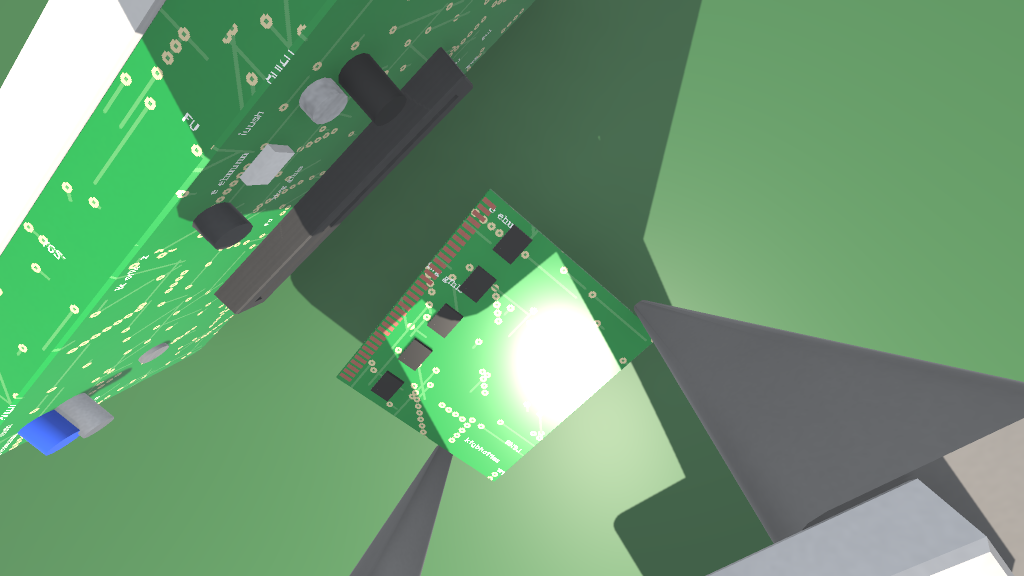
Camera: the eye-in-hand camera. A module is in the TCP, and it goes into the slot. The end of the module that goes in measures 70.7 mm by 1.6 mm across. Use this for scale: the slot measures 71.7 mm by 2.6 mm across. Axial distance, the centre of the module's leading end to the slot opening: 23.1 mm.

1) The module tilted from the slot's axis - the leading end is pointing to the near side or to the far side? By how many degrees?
1.0° to the near side
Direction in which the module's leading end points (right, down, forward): [-0.76, -0.61, -0.21]
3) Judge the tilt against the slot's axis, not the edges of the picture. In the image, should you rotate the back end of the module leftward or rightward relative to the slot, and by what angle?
Leftward, 9.6°
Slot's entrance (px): x=347, y=208
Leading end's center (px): x=405, y=291
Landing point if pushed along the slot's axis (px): x=342, y=225
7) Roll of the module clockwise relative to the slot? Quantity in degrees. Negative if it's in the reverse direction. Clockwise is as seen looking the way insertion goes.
0.0
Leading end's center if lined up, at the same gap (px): x=416, y=281
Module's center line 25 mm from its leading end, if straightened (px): x=468, y=357
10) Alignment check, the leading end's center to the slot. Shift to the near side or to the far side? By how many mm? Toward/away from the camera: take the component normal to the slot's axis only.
10.0 mm to the near side
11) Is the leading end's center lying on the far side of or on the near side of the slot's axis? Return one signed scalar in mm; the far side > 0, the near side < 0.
+10.0
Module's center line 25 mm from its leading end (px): x=478, y=345
